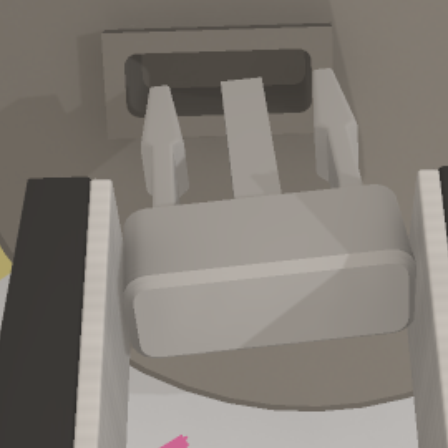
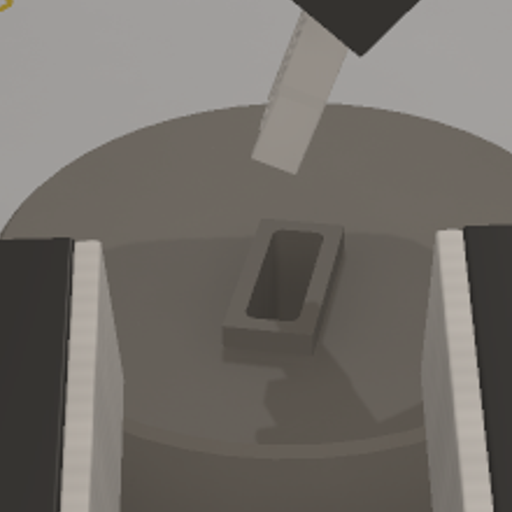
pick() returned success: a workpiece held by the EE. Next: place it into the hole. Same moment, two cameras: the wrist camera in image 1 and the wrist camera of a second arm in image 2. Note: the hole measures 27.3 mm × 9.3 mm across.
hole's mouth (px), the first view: (218, 83)
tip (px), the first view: (243, 104)
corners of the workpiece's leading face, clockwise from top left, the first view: (148, 87), (332, 67), (335, 122), (156, 141)
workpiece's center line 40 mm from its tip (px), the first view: (270, 295)
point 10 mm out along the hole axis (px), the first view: (216, 93)
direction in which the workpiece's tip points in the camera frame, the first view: [-0.07, -0.60, 0.80]
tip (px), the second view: (282, 133)
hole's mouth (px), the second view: (285, 273)
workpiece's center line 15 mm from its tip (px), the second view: (313, 56)
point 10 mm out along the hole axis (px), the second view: (284, 226)
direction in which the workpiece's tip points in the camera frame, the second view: [-0.32, 0.74, 0.59]
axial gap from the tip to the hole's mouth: 25.9 mm
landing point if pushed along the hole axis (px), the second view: (284, 260)
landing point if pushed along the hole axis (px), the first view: (245, 76)

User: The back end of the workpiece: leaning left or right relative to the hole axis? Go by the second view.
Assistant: right

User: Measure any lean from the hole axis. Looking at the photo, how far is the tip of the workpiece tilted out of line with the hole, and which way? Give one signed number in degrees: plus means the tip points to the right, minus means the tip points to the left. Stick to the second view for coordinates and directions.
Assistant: -20°

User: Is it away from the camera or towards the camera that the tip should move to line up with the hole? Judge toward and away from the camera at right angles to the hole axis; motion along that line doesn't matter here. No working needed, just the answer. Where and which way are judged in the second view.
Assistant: towards

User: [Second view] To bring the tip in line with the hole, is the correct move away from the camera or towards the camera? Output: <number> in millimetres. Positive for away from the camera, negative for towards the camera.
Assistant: -4.0

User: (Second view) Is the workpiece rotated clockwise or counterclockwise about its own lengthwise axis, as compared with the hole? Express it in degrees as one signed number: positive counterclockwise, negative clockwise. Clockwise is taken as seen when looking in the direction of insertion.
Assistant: 3

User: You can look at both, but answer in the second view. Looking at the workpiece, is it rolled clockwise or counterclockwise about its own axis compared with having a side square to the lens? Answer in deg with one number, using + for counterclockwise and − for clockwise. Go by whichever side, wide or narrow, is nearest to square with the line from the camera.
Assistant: 4

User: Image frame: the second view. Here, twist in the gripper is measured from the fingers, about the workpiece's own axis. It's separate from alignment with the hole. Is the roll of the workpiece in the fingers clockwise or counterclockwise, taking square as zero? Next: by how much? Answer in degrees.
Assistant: counterclockwise, 3 degrees

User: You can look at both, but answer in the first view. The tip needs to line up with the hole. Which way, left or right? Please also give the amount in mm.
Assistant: left, 3.9 mm

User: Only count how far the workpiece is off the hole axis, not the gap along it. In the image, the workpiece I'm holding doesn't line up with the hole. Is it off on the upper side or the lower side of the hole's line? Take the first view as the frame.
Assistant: upper

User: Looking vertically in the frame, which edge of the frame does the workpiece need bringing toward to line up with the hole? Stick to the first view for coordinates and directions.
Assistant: The bottom edge

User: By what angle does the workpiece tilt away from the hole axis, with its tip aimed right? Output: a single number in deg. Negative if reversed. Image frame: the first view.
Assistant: -5

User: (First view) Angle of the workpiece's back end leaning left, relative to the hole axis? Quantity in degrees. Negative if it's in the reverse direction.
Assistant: -5

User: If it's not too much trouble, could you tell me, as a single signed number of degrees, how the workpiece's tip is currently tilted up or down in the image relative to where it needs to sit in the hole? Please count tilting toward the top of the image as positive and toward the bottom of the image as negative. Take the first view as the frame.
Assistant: +20°
